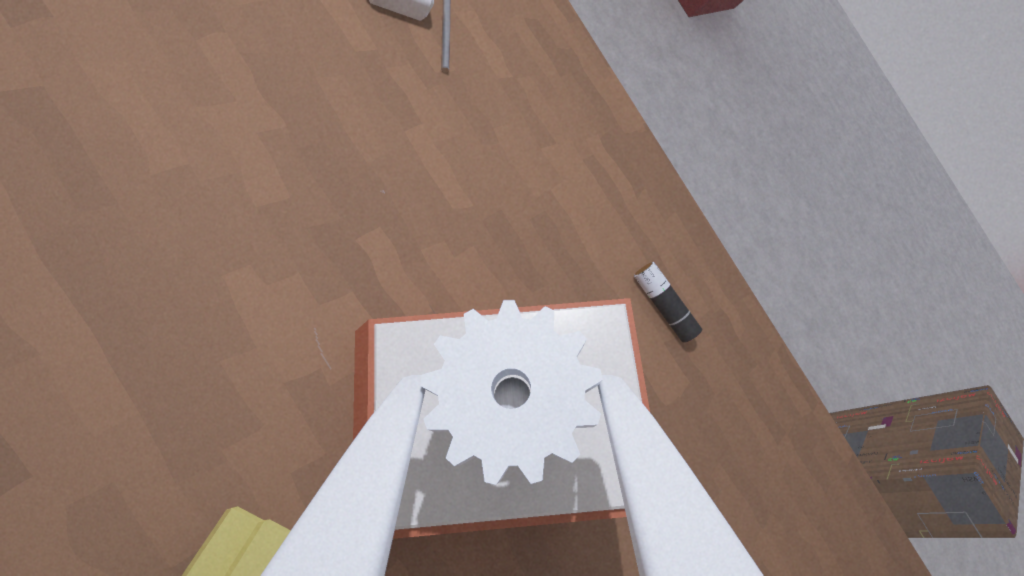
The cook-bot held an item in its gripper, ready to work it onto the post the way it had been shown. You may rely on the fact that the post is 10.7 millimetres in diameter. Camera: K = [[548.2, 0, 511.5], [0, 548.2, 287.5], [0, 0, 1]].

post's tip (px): (512, 394)
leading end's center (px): (512, 393)
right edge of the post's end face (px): (530, 394)
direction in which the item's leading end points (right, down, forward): [0.04, 0.31, 0.95]
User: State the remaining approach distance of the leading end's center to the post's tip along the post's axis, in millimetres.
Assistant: Can't tell exactly when looking along the axis: about 0 to 5 mm. A look from the side would settle it.
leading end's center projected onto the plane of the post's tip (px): (512, 394)
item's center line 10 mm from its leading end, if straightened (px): (512, 387)
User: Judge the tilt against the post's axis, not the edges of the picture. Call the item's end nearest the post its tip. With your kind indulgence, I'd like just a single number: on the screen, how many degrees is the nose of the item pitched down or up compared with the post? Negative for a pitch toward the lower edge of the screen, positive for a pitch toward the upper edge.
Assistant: +3°
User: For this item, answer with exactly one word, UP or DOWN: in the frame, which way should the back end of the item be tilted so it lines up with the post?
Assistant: UP
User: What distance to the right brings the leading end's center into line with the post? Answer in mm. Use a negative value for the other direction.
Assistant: 0.0
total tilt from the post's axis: 4°
